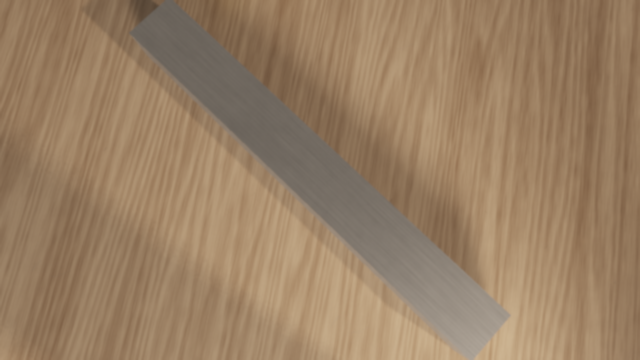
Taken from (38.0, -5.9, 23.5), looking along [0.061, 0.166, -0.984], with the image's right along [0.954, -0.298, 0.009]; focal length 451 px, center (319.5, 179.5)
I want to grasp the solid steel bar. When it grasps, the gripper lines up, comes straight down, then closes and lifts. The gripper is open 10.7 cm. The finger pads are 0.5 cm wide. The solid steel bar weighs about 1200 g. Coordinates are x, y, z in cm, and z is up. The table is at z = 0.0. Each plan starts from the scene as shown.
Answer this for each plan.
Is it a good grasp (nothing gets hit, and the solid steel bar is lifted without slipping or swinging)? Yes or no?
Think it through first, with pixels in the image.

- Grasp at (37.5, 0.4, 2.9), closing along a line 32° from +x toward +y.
Open fingertips: (188, 221) and (339, 55)
Their height above the table: 2.9 cm
Way in: clear.
Between the pads: nothing. They close 0.3 cm short of it.
Answer: No

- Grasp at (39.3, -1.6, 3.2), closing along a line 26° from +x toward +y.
Open fingertips: (227, 242) and (397, 87)
Their height above the table: 3.2 cm
Way in: clear.
Between the pads: nothing. They close 0.6 cm short of it.
Answer: No
